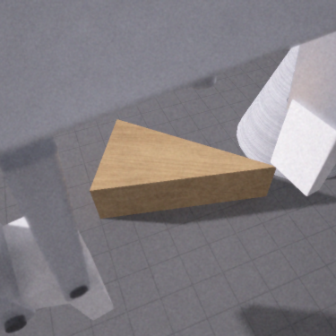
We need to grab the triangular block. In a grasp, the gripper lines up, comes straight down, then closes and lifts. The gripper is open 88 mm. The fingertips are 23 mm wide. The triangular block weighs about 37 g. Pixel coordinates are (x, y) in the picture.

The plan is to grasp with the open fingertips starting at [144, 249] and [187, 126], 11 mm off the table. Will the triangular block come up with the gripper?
Yes.
